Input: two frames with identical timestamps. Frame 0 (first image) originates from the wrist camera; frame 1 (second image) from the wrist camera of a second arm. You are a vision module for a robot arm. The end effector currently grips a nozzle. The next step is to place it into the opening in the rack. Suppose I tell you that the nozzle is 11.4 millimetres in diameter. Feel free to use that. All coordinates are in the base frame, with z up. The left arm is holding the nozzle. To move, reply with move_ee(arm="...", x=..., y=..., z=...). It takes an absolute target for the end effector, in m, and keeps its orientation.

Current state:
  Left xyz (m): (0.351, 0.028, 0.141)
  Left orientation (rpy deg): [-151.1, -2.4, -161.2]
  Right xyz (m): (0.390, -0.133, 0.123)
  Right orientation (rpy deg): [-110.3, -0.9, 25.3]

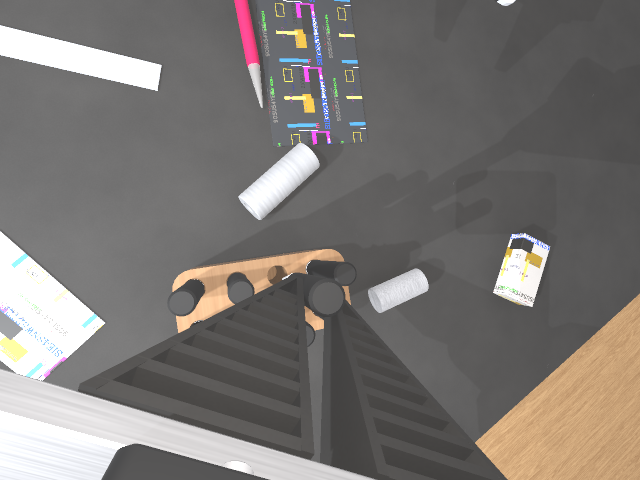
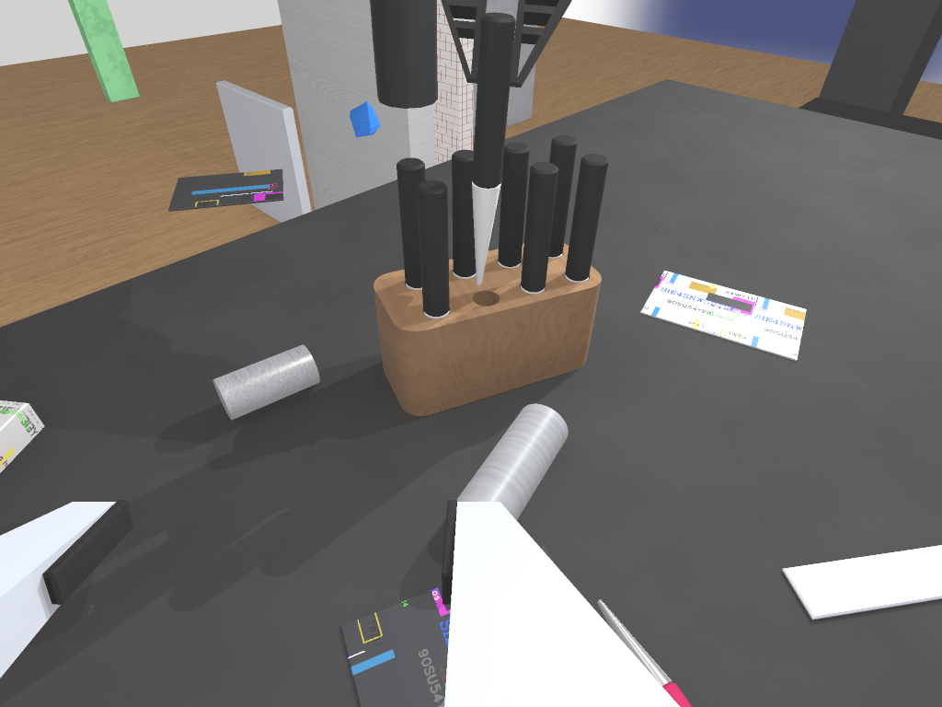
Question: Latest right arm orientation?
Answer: [-110.3, -0.9, 25.3]
